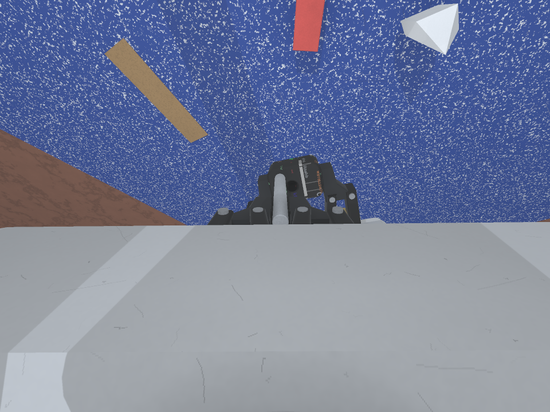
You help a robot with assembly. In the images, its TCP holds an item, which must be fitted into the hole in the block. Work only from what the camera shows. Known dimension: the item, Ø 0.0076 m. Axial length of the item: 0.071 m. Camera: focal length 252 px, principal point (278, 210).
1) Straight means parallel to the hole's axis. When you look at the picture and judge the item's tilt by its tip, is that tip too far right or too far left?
The tip is too far left.
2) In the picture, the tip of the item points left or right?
left
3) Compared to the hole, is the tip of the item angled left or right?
Left.
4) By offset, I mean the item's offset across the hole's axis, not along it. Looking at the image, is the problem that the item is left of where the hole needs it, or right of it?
It's left of it.
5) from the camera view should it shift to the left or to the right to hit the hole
to the right
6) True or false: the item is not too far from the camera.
True
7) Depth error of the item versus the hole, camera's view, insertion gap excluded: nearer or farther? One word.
nearer
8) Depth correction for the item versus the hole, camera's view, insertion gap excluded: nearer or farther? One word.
farther
